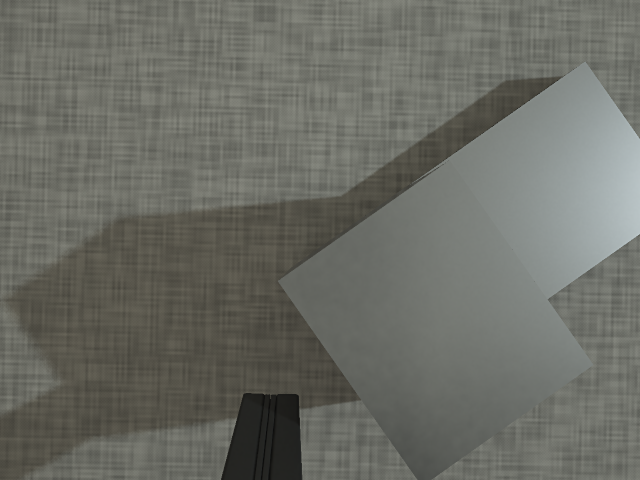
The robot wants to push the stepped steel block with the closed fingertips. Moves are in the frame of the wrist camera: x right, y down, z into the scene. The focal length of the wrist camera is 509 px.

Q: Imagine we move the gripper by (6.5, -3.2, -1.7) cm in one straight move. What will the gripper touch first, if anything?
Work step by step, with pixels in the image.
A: Path of the gripper's tip: (271, 410) to (579, 284)
Height above the table: 3.6 cm to 5.4 cm
After 1.5 cm, a finger hits the stepped steel block at (353, 372).
Answer: The stepped steel block
